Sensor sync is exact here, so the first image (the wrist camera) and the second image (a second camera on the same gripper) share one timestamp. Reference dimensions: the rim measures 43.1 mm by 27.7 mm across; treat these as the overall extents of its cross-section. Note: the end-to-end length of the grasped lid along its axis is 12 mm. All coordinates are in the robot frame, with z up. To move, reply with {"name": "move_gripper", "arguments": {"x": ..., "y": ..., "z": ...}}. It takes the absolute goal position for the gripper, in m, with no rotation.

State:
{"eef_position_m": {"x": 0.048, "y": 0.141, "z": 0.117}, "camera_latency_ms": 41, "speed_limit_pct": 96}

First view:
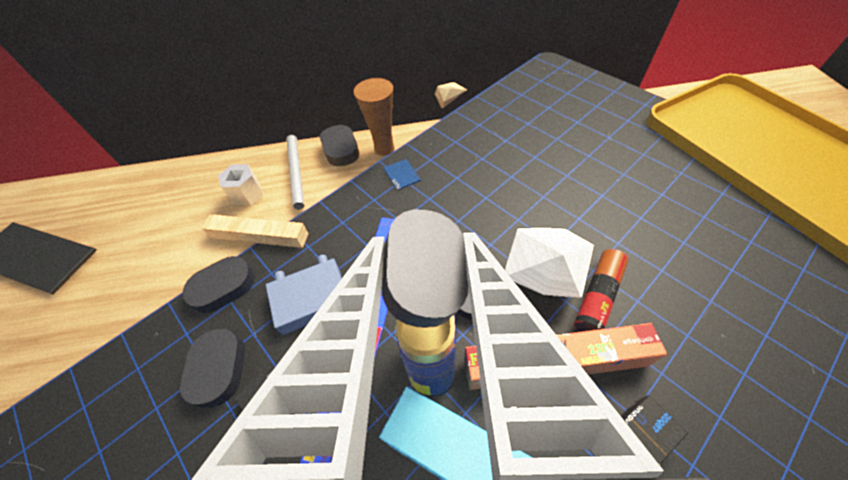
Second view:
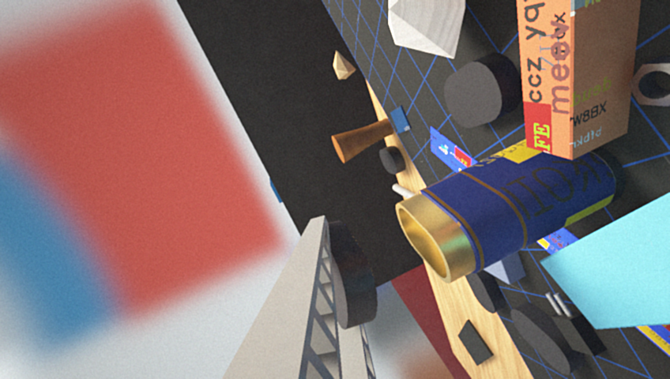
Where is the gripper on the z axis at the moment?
0.117
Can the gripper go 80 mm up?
{"name": "move_gripper", "arguments": {"x": 0.048, "y": 0.141, "z": 0.197}}
